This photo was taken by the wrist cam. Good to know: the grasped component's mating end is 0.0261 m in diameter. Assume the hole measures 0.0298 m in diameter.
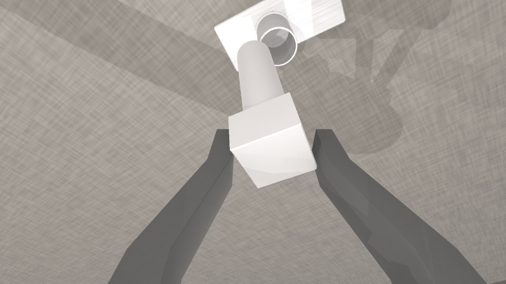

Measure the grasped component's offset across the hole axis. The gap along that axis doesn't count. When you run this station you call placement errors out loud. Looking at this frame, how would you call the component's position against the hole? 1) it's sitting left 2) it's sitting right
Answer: 1
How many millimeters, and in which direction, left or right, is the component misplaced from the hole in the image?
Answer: 20.3 mm, left
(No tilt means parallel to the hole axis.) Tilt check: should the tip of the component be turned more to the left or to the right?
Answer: right
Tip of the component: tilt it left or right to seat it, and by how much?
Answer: Right by 3.6°
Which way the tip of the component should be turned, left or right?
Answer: It should be turned to the right.
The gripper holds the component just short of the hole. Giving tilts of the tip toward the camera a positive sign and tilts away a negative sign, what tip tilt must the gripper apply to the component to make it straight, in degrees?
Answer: -6.7°
